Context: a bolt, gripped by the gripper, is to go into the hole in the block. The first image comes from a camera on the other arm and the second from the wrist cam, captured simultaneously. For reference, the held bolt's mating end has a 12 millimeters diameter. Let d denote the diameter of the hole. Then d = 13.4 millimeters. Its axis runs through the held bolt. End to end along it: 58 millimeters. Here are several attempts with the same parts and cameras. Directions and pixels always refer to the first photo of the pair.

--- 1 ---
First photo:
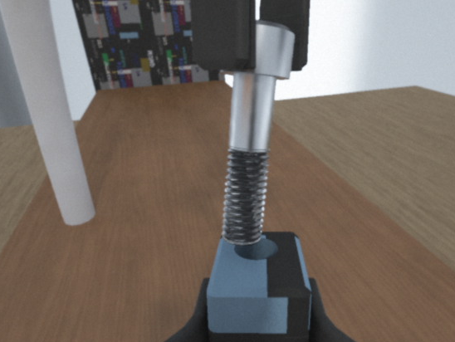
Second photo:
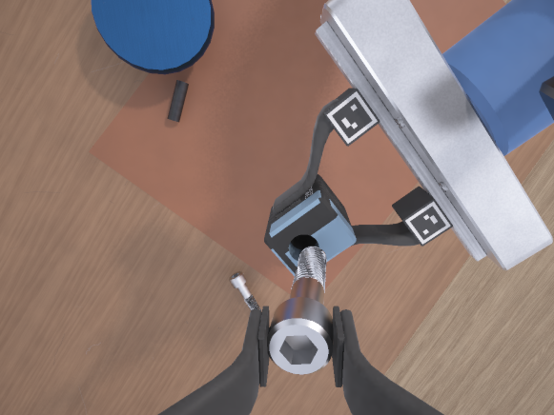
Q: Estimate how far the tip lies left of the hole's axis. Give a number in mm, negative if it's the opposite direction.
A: +4
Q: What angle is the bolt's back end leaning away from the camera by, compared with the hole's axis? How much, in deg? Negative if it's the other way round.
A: +3
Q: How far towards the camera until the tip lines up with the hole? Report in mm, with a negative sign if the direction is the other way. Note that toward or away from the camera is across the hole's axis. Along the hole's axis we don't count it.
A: -1
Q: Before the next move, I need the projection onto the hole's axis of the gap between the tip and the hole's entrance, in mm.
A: 4 mm

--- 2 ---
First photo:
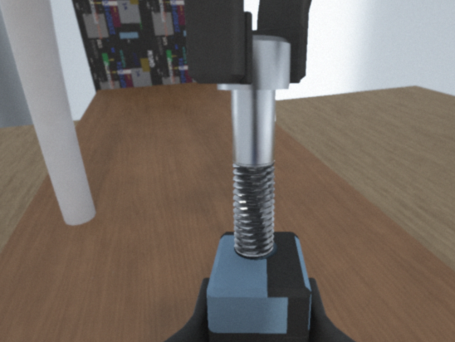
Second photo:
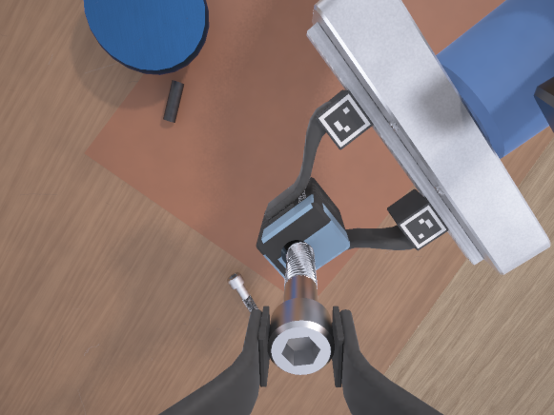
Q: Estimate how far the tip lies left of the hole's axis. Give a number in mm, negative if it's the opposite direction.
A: +1
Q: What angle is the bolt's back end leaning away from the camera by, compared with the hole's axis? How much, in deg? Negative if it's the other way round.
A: 0
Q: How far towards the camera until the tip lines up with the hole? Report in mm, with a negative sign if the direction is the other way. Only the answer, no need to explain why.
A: -2
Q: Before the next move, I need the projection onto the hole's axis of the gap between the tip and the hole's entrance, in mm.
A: 1 mm

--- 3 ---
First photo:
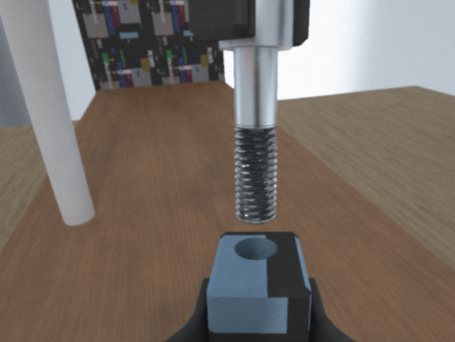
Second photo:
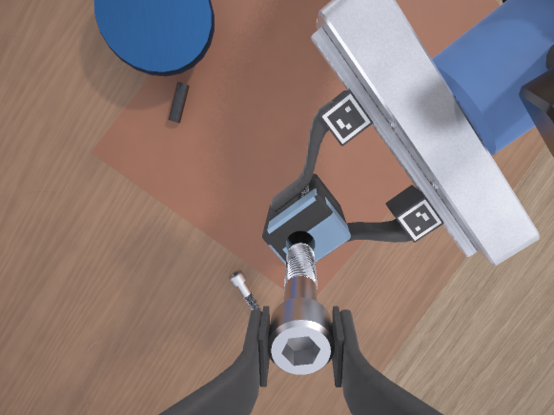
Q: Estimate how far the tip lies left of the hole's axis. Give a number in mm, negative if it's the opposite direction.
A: 0
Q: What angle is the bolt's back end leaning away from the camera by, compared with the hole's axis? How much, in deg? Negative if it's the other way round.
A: 0
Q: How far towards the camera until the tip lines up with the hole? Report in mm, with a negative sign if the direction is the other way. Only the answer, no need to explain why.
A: 0
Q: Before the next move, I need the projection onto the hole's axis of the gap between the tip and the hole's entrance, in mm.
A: 11 mm
